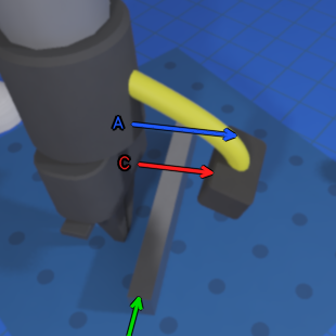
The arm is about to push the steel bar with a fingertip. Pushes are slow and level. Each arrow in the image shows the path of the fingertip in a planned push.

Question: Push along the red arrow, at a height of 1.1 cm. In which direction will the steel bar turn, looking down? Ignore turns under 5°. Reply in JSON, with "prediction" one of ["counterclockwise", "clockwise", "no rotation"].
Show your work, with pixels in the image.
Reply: The push goes from (139, 164) to (211, 172).
In the image, it goes mostly right.
The center of mass is at (167, 204).
The push's line passes above the center of mass.
Pushing right, above the center of mass, turns it clockwise.
Answer: {"prediction": "clockwise"}
